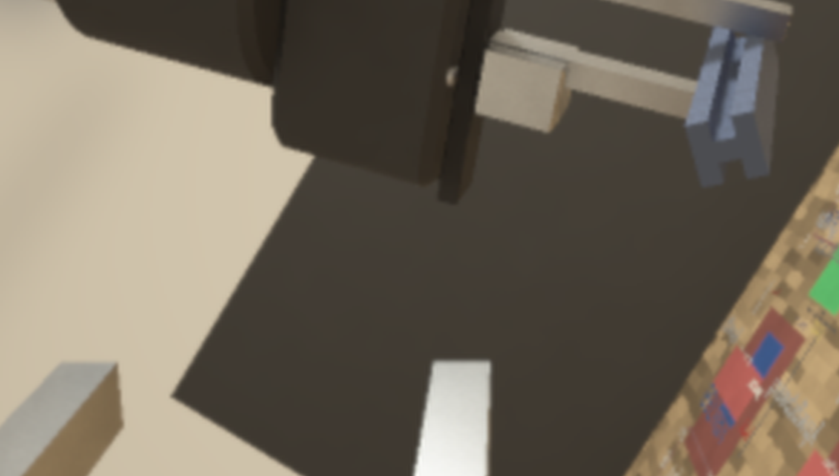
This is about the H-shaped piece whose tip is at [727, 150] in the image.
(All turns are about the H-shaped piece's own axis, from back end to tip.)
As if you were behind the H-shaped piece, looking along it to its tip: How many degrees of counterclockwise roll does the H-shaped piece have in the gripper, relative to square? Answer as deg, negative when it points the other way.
-29
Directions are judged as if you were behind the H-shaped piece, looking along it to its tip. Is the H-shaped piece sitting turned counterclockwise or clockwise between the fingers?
Clockwise
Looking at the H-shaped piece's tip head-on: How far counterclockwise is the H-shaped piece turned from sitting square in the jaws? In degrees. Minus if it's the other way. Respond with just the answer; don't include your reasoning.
29
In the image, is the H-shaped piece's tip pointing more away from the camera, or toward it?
Toward
